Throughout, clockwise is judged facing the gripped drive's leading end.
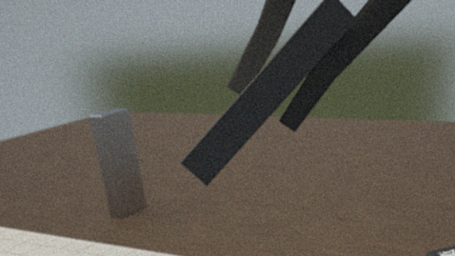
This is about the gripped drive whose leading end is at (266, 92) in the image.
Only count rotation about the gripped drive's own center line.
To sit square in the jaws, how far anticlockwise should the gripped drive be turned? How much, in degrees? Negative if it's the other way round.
10
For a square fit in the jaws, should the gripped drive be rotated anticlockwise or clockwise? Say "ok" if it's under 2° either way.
Anticlockwise
